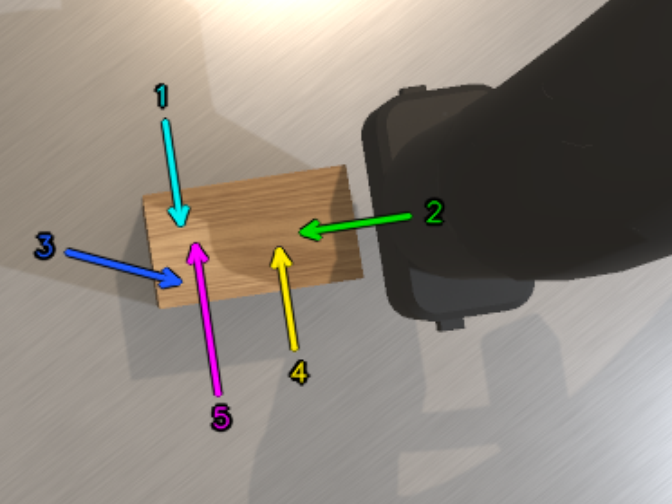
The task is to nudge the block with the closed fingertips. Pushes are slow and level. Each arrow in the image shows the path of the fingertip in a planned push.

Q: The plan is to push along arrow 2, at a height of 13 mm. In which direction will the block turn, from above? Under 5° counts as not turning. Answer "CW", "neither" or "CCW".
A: neither
